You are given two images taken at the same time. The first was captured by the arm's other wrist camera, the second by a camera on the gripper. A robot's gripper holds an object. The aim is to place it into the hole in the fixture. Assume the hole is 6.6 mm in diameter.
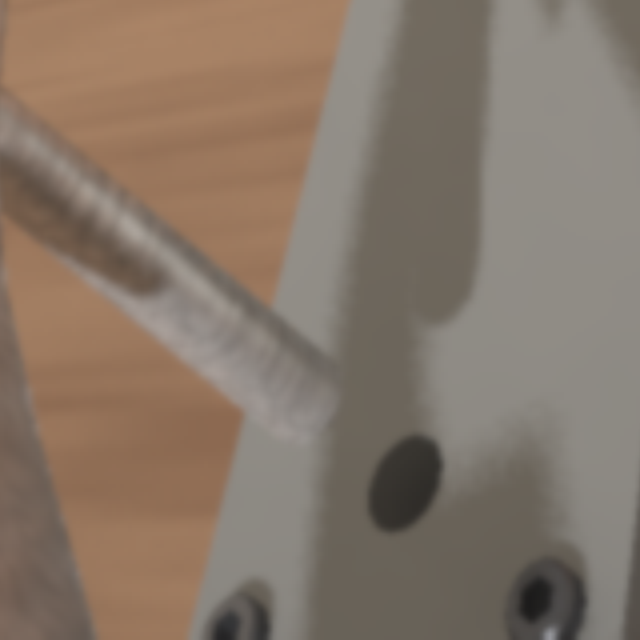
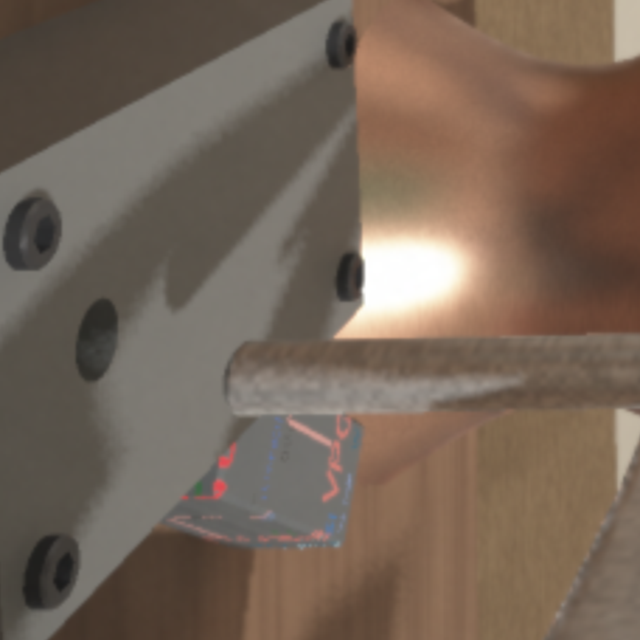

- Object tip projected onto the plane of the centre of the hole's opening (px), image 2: x=89, y=380
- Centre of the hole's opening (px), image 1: x=405, y=482
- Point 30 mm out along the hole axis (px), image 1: x=104, y=236
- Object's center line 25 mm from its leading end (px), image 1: x=52, y=191
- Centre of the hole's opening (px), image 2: x=97, y=339
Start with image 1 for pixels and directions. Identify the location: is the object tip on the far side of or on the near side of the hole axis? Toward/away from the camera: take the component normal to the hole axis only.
Near side
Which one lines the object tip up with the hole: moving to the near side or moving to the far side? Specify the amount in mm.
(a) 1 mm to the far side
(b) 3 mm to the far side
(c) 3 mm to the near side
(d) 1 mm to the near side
b
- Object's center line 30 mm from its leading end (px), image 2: x=603, y=371
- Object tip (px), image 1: x=316, y=407
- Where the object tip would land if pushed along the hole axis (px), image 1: x=431, y=501
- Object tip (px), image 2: x=234, y=377
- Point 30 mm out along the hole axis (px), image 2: x=464, y=333
